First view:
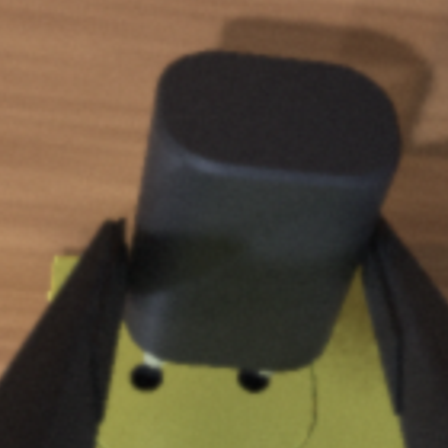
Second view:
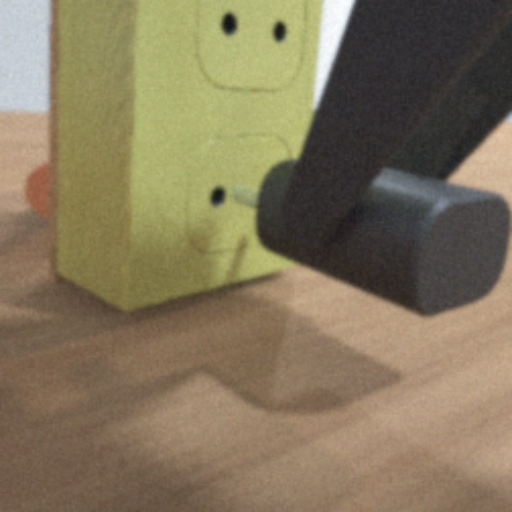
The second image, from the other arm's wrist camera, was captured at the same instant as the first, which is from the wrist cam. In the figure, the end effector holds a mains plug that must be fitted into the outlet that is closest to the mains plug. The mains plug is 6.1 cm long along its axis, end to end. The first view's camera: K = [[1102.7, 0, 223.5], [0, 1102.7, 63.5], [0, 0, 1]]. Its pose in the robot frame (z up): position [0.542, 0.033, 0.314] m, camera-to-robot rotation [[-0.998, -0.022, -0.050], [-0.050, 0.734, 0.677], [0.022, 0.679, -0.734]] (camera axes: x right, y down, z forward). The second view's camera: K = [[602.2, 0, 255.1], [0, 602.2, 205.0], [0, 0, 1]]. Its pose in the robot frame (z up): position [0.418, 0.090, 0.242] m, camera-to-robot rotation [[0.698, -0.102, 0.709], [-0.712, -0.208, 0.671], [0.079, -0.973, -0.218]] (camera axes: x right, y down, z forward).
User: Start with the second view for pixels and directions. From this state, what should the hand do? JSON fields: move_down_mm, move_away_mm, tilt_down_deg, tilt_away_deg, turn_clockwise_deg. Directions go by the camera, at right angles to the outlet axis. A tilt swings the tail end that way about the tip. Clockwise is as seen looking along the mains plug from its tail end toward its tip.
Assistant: {"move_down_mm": 2.1, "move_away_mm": 2.2, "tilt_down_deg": -2, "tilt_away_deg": 6, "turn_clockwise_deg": -1}
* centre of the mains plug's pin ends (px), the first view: [211, 361]
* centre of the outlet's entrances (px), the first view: [200, 377]
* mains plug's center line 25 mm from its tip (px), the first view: [235, 273]
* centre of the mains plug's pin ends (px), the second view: [264, 191]
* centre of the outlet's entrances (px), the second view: [243, 193]
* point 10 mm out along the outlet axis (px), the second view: [269, 200]
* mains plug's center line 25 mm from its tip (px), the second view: [332, 212]
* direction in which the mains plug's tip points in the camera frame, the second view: [-0.63, -0.22, 0.74]
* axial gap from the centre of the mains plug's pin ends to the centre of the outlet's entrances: 9.3 mm
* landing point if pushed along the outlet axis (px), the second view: [239, 184]
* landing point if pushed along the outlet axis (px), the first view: [209, 390]
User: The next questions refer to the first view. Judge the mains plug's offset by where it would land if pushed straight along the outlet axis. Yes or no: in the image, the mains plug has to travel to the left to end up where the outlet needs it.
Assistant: Yes
